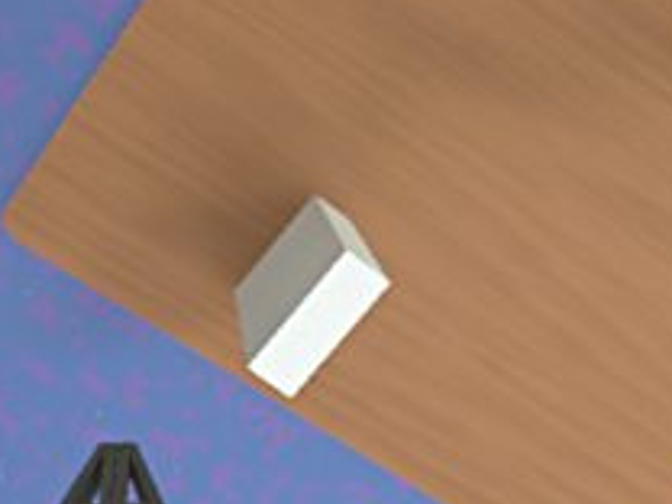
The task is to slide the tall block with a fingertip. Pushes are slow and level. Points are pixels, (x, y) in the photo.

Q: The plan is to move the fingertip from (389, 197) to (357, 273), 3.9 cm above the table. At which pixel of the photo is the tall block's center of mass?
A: (303, 287)

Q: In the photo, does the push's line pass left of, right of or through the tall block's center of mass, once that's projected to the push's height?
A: Right of it

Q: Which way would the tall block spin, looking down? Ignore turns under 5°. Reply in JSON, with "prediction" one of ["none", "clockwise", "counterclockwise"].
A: {"prediction": "clockwise"}
